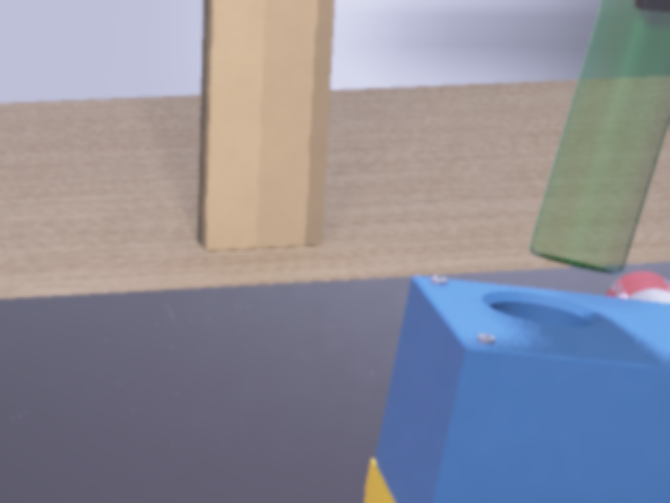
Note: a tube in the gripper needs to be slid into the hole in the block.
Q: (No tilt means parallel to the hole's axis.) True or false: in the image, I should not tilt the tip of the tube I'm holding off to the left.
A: True
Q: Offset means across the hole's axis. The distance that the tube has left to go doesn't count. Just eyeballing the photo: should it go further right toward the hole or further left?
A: It should go further left.
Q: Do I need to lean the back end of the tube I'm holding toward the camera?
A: Yes.
